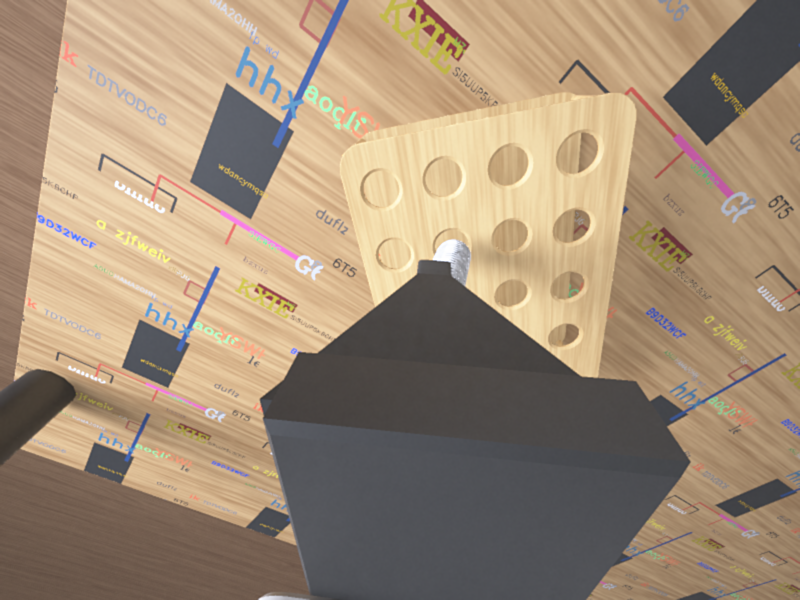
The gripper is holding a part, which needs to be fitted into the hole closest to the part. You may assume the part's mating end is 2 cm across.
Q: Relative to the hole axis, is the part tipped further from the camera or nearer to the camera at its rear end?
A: nearer
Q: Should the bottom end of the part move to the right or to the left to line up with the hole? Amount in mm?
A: right, 0.1 mm
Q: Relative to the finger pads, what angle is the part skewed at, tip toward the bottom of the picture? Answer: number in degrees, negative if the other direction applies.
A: 5
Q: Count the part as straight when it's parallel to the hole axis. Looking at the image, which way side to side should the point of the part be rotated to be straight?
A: Left
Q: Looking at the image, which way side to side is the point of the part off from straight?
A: Right
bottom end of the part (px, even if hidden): [453, 255]
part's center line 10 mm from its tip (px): [451, 261]
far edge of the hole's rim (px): [455, 261]
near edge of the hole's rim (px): [448, 231]
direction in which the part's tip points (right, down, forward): [0.24, -0.43, 0.87]
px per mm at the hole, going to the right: 1.7
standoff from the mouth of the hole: 13.3 mm
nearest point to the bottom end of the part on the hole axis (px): [454, 255]
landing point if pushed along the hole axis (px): [451, 246]
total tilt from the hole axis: 13°
